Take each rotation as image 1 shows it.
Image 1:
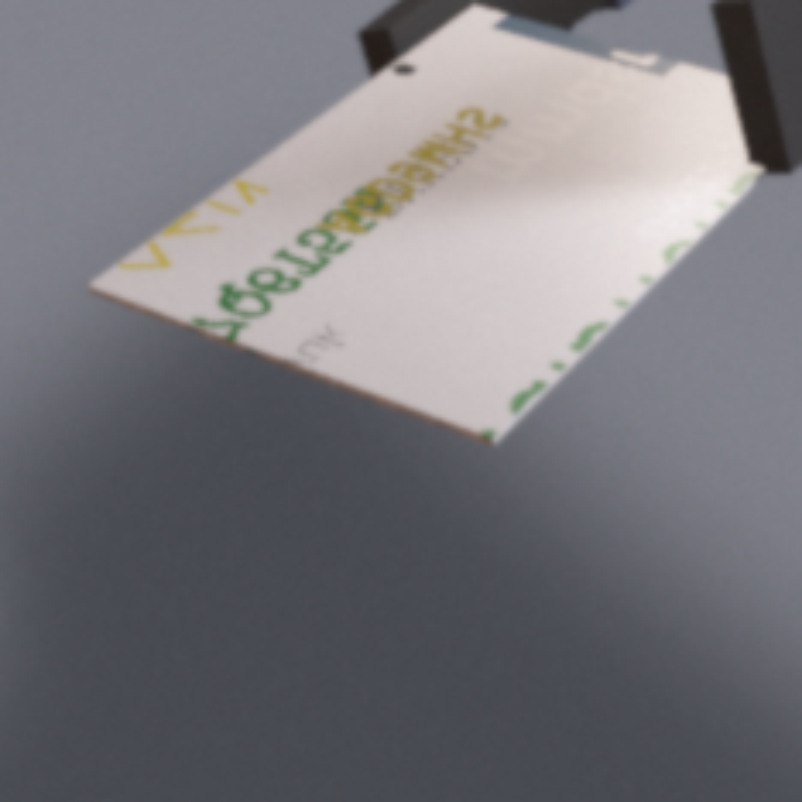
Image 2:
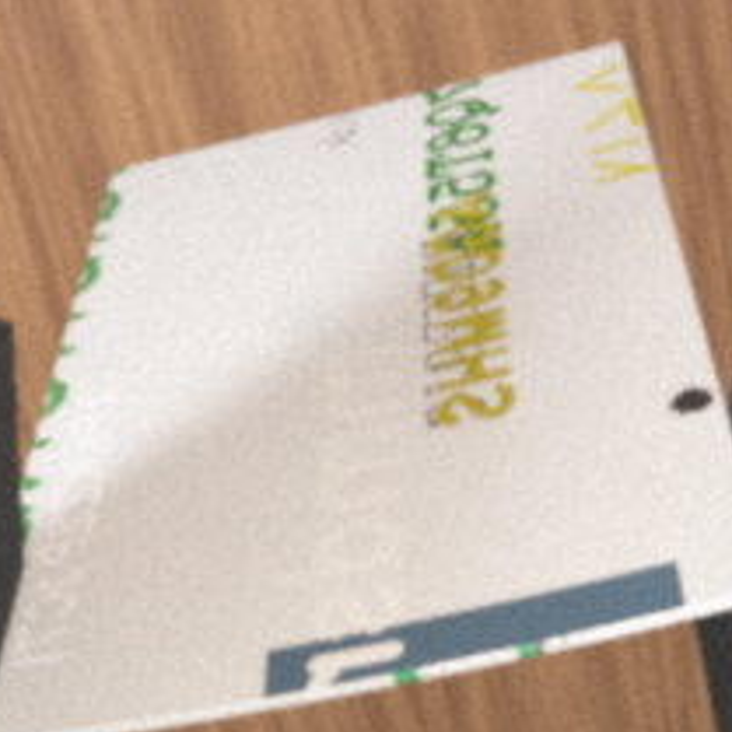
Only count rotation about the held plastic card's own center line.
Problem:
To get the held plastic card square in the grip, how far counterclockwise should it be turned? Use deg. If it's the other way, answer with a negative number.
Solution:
19.2
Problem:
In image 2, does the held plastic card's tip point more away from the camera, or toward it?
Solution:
Away
